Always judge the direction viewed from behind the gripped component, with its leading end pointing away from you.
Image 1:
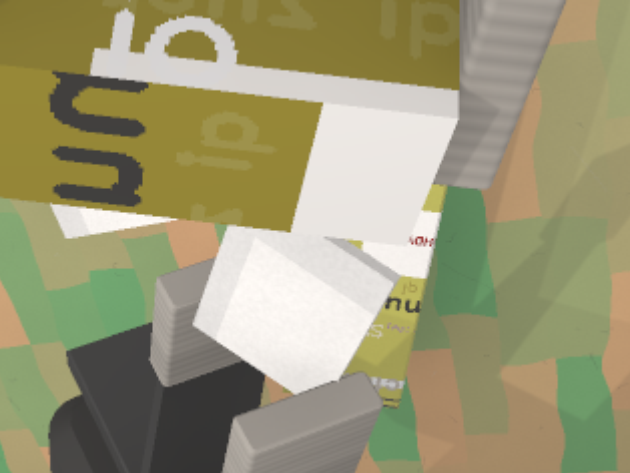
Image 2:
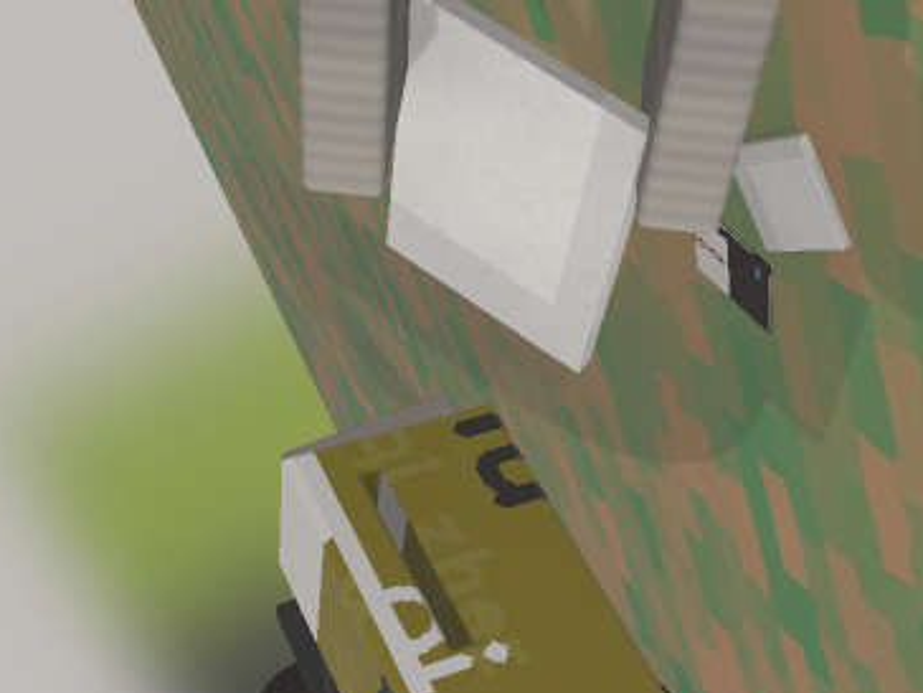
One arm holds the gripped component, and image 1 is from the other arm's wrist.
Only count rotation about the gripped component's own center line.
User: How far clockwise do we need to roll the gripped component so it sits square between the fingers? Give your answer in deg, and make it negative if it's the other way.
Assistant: -31

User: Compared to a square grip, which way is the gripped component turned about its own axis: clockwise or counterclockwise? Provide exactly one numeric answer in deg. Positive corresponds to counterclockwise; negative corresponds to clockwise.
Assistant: -31
